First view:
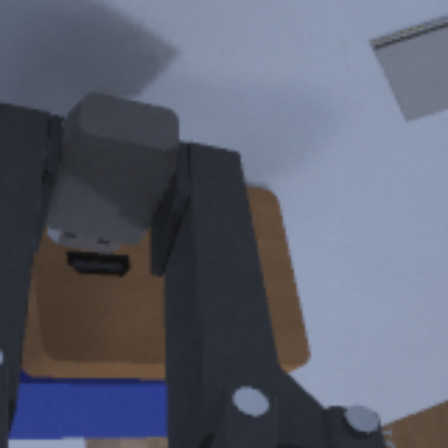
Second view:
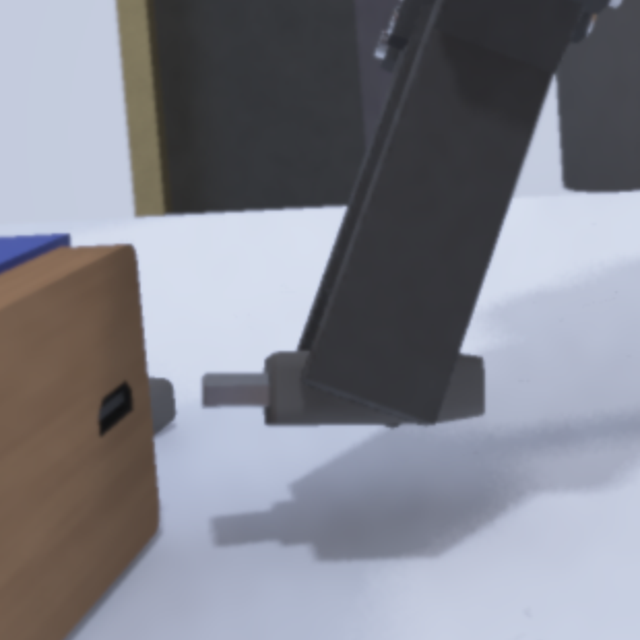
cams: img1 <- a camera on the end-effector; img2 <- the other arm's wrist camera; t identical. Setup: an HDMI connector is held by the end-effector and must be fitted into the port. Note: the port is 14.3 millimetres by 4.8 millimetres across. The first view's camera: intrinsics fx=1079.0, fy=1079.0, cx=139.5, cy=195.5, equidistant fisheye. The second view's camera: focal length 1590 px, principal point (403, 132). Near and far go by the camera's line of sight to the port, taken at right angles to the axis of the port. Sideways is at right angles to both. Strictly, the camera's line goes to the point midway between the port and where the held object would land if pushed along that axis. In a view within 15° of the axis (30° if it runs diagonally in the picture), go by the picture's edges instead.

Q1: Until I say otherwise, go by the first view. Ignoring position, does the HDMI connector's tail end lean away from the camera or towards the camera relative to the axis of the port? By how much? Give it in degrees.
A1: Towards, 10 deg
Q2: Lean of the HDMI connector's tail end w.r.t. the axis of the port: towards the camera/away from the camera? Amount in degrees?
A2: Towards, 10 deg
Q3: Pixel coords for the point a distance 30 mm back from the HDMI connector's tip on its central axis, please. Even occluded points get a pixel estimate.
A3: (118, 149)
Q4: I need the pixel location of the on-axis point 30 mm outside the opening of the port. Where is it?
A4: (182, 200)
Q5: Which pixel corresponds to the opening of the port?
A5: (99, 263)
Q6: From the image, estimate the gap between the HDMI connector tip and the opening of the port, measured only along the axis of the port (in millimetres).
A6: 10 mm
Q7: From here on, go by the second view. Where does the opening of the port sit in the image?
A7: (115, 406)
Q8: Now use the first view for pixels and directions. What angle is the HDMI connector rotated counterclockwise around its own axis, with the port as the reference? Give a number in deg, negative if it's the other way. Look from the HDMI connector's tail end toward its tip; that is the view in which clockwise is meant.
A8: -16
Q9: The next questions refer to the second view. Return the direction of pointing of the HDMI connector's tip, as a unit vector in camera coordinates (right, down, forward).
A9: [-0.99, -0.01, -0.15]
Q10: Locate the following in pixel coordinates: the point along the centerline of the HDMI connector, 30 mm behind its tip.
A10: (416, 388)
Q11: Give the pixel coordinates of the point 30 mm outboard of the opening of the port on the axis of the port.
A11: (335, 397)
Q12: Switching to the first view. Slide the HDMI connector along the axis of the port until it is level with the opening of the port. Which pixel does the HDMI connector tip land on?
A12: (60, 258)
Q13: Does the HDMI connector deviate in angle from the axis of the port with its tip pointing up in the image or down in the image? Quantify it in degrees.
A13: Down, 14 deg
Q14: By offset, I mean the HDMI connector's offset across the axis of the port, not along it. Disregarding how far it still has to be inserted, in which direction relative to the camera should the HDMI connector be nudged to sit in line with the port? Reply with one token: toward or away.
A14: away
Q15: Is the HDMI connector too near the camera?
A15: Yes
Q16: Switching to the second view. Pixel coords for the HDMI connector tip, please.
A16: (202, 390)
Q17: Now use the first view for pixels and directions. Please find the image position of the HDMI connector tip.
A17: (83, 239)
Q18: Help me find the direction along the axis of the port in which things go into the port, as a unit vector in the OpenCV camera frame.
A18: [-0.51, 0.42, 0.75]
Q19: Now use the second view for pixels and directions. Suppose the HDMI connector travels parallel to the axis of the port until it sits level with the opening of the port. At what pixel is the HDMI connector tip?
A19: (135, 393)
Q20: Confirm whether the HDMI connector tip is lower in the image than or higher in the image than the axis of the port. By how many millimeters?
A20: Higher, 2 mm
